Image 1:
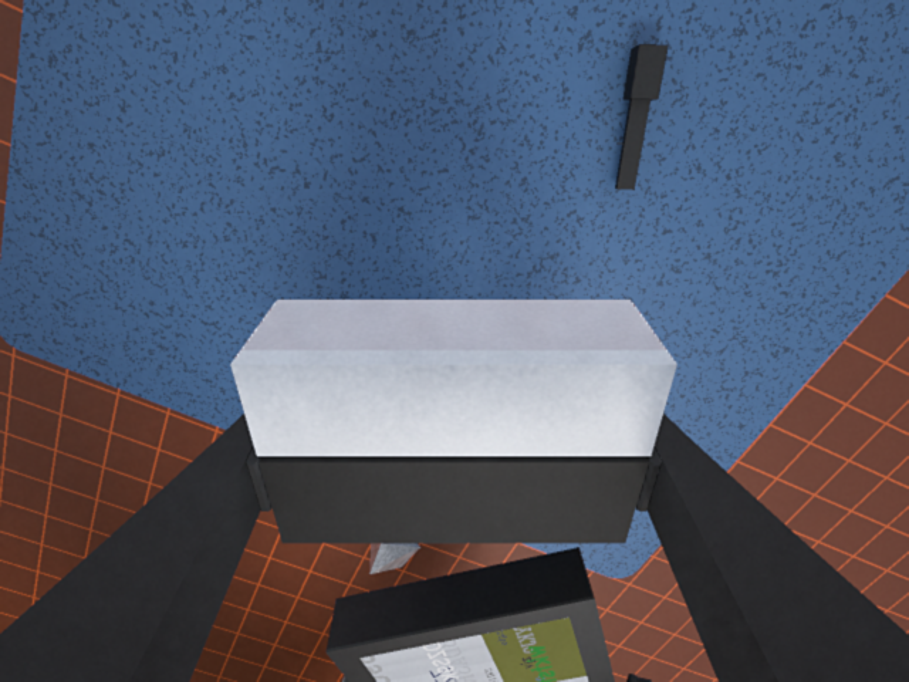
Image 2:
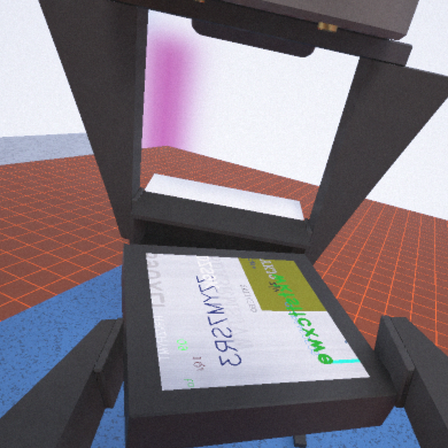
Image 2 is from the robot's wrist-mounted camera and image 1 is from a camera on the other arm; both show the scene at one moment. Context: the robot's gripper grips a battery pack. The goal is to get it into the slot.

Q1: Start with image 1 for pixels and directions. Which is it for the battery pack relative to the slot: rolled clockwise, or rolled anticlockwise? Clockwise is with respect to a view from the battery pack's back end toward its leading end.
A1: Clockwise
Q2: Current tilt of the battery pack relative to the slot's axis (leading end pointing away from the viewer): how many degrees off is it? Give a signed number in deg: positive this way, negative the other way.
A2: 1
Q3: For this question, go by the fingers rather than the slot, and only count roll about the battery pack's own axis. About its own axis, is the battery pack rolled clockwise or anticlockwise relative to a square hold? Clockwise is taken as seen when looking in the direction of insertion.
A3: Clockwise
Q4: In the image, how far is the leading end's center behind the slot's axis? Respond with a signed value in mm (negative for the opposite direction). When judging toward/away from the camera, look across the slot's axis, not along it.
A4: -8
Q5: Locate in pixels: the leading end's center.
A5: (454, 597)
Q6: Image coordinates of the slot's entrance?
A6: (453, 501)
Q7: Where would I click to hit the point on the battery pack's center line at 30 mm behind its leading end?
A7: (488, 666)
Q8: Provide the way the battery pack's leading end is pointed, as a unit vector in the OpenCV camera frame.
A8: [-0.28, -0.83, -0.48]
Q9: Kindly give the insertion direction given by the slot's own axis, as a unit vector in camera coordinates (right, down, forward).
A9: [0.00, -0.86, -0.51]
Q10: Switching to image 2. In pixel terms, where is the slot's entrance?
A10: (217, 253)
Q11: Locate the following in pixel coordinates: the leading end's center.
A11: (217, 264)
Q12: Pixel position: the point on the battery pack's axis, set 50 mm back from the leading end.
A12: (265, 393)
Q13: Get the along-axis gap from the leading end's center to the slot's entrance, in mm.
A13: 20 mm
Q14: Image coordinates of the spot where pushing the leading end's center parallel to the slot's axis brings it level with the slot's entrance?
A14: (221, 234)
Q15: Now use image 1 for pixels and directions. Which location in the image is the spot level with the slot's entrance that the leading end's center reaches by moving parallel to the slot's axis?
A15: (454, 536)
